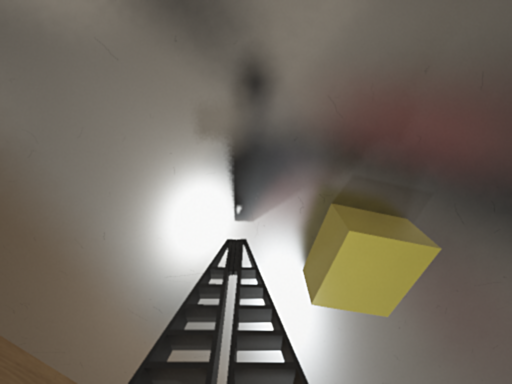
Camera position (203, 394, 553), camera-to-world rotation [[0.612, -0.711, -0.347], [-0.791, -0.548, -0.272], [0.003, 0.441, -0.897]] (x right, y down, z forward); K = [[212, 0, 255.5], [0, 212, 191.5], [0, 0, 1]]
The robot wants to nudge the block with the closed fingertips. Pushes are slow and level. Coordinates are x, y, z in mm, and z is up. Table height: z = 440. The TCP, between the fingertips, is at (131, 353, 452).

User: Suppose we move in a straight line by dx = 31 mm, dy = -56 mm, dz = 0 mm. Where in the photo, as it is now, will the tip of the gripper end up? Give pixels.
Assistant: (339, 253)

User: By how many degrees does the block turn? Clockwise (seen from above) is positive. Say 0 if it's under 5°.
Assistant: 0

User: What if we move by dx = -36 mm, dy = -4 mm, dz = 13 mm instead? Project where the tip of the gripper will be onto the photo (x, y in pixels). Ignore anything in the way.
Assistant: (206, 296)
